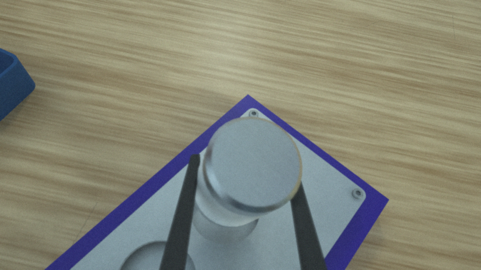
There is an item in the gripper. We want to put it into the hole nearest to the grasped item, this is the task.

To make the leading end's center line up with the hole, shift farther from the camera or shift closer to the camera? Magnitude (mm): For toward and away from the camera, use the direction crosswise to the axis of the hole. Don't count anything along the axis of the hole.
Closer, 2 mm

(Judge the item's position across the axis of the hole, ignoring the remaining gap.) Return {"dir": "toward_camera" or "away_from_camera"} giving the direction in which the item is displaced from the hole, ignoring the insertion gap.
{"dir": "away_from_camera"}

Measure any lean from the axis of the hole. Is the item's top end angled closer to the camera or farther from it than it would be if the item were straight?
It's angled closer to the camera.

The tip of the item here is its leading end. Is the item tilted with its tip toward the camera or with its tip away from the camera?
It's tilted 7° with its tip away from the camera.

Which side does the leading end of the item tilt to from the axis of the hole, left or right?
Left

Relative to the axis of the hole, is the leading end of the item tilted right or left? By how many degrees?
Left, 9°

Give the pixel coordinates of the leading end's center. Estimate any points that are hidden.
[228, 190]

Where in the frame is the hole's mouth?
[225, 208]

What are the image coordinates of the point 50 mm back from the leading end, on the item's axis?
[254, 163]

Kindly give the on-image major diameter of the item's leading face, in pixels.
65 px

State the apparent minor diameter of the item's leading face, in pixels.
62 px

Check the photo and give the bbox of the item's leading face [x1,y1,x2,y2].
[196, 160, 259, 223]

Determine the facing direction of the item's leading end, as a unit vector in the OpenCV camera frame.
[-0.23, 0.37, 0.90]

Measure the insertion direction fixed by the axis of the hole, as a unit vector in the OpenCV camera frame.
[-0.10, 0.51, 0.85]

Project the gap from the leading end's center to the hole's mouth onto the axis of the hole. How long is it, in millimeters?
24 mm

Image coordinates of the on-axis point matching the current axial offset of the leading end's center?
[228, 193]

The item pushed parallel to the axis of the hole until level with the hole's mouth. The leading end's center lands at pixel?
[225, 205]
